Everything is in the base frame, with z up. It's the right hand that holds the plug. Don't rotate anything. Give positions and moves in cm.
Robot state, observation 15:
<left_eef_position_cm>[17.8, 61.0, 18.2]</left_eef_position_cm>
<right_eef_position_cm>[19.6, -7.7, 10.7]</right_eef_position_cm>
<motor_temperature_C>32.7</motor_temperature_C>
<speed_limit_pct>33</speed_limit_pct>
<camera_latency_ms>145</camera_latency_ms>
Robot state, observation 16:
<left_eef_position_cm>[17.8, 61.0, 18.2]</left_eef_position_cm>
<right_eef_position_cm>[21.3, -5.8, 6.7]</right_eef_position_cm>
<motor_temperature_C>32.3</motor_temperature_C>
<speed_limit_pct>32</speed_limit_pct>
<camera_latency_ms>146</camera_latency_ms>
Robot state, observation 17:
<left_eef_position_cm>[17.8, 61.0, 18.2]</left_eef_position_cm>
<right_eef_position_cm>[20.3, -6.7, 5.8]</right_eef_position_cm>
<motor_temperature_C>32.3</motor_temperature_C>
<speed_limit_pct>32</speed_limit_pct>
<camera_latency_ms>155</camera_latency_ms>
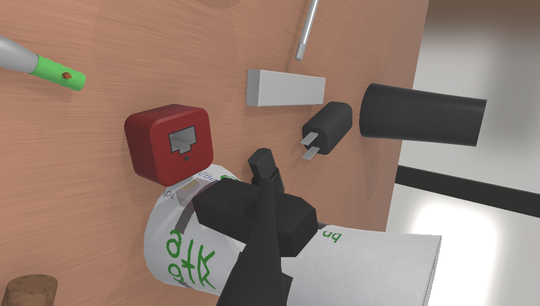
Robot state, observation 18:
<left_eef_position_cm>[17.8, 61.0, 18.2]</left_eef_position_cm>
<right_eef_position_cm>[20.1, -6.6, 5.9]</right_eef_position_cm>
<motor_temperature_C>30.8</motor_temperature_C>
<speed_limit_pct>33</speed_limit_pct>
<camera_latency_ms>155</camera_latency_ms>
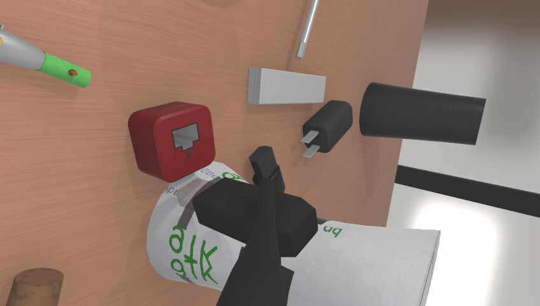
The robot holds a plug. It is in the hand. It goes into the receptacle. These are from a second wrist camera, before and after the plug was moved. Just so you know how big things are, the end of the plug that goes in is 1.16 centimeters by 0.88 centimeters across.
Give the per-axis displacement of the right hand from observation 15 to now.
[0.5, 1.1, -4.8]
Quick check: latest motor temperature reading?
30.8 C
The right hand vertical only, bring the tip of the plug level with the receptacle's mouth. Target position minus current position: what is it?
[0.0, 0.0, -0.3]
